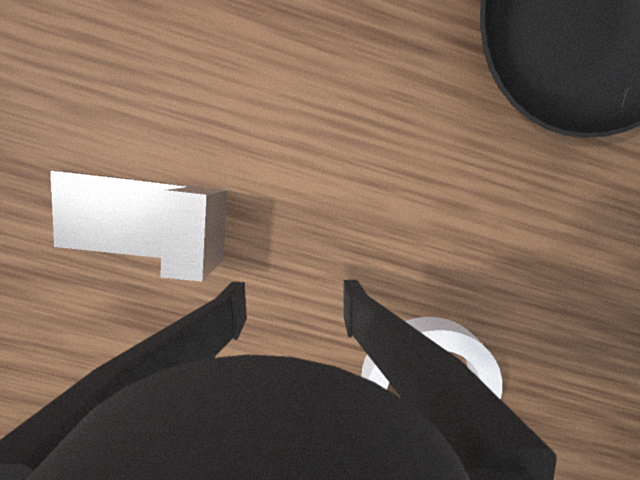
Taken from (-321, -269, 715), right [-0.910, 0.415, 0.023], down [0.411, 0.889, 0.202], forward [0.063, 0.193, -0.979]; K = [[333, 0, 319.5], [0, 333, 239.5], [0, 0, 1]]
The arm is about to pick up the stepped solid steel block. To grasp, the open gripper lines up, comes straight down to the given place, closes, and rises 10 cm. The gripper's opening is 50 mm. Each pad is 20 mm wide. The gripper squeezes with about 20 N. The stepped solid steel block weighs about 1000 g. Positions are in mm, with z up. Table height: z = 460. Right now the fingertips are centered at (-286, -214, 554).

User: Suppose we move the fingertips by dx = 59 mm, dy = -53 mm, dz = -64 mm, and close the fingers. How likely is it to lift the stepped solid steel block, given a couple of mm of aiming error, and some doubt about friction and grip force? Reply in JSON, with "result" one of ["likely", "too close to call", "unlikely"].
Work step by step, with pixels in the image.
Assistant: Open fingertips: (151, 233) and (225, 232)
Their height above the table: 29 mm
Way in: clear.
The fingers overlap it by 23 mm from their tips.
Width at the pads: 28 mm
Once gripped, the pads press on it about 5° from head-on.
Weight: about 1000 g
Center of mass: (163, 223), 28 mm horizontally from the middle of where it's gripped
The pads can hold that.
Answer: {"result": "likely"}
